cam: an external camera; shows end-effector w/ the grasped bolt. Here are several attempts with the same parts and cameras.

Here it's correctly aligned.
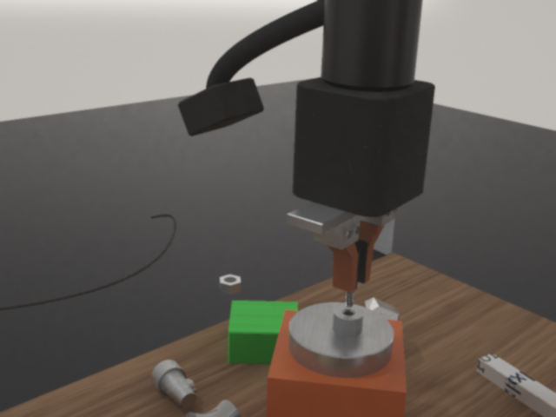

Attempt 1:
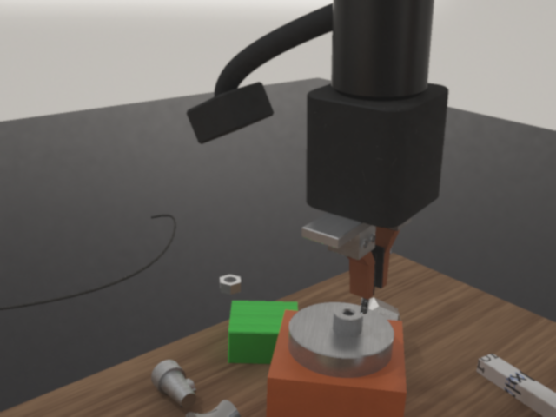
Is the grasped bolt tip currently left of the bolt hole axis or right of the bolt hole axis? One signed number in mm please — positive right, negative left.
+9
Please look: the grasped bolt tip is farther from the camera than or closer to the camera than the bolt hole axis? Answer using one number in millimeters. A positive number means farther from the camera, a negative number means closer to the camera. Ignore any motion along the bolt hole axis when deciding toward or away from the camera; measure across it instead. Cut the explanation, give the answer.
-5
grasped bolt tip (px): (363, 312)
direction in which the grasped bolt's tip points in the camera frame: [-0.12, 0.96, 0.26]

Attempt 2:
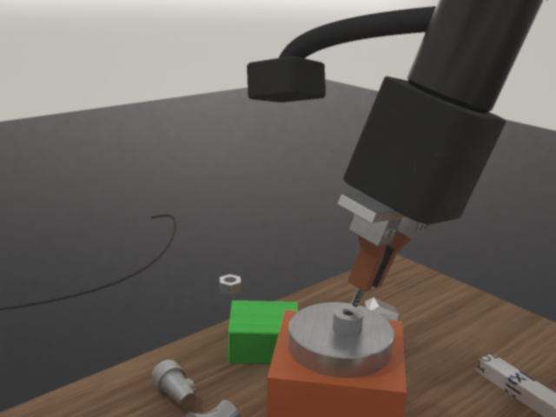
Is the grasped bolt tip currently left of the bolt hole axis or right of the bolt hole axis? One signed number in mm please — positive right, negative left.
+3
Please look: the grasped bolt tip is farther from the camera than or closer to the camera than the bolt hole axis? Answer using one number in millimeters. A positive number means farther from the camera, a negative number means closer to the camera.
+4
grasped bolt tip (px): (354, 305)
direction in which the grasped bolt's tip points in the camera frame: [-0.34, 0.89, 0.31]

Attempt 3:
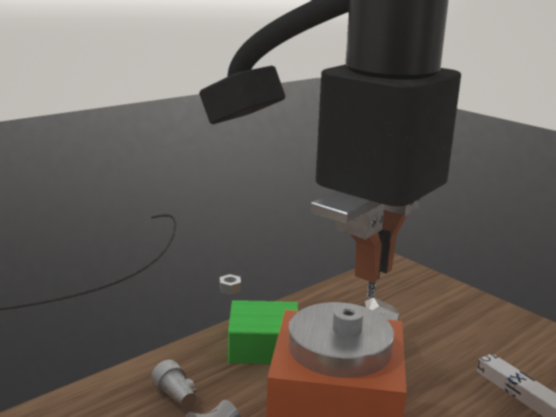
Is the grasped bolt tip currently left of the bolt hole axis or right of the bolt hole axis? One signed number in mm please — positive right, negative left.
+13
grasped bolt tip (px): (370, 296)
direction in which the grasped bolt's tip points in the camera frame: [-0.03, 0.94, 0.33]
